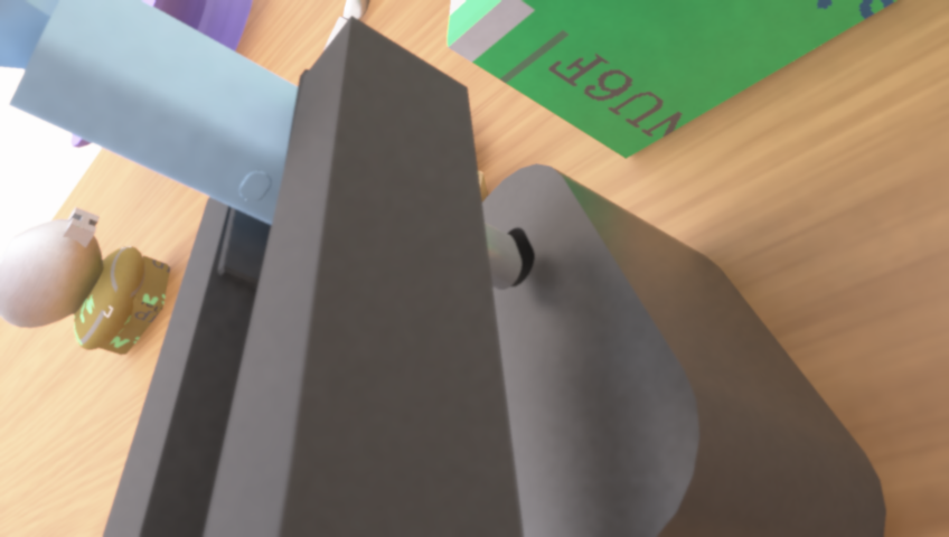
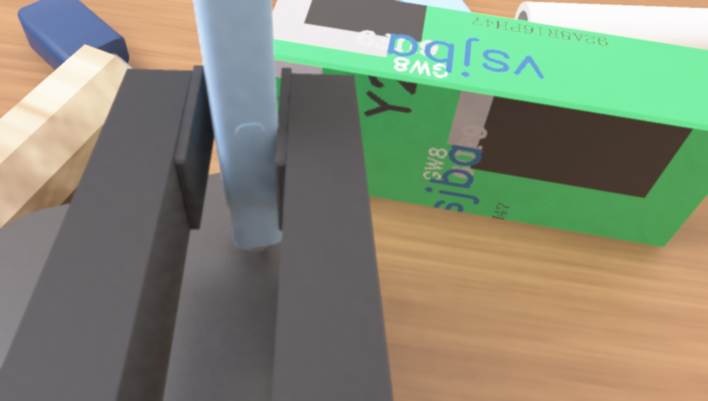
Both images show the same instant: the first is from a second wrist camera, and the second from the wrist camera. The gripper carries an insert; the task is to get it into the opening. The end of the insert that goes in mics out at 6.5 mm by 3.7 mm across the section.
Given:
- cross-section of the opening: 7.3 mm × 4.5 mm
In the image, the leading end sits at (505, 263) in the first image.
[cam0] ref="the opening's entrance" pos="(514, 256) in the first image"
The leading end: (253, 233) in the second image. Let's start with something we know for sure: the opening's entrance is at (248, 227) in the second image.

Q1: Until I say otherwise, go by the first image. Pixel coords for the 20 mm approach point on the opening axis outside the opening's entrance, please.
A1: (338, 170)

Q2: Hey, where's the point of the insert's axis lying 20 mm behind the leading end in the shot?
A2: (318, 168)

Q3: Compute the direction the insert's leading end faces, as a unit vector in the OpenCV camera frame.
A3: [0.78, 0.38, 0.49]

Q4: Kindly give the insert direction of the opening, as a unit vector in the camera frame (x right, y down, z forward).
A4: [0.77, 0.36, 0.52]

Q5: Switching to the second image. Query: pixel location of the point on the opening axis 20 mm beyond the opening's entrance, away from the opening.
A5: (236, 126)

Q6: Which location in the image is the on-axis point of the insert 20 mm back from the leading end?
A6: (242, 123)

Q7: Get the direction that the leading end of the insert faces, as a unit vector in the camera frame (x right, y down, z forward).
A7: [-0.06, 0.64, 0.77]

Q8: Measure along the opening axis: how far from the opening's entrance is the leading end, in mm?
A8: 2 mm

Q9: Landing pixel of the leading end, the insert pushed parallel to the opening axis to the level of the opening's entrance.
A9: (254, 243)

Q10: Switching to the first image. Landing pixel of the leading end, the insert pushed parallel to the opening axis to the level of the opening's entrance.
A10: (524, 272)

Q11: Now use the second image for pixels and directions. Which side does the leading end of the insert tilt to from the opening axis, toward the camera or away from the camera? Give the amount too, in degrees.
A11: 2° toward

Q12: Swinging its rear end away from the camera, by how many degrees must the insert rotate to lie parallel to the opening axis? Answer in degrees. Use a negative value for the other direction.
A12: -2

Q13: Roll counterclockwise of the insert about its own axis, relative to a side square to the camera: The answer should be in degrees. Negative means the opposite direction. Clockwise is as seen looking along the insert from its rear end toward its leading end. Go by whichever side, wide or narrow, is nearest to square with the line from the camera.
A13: 5

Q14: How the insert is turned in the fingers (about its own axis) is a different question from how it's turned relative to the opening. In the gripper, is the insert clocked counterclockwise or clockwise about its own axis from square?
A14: Counterclockwise

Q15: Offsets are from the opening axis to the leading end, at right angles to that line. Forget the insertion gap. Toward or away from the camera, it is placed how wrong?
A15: Too much toward the camera

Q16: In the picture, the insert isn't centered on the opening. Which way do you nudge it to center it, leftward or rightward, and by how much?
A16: Leftward, 1 mm

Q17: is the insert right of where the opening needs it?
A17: yes

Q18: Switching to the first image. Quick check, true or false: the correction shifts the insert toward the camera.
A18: False

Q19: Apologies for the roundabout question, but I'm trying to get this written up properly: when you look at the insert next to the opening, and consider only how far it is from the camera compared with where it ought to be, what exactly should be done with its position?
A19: Move it farther from the camera
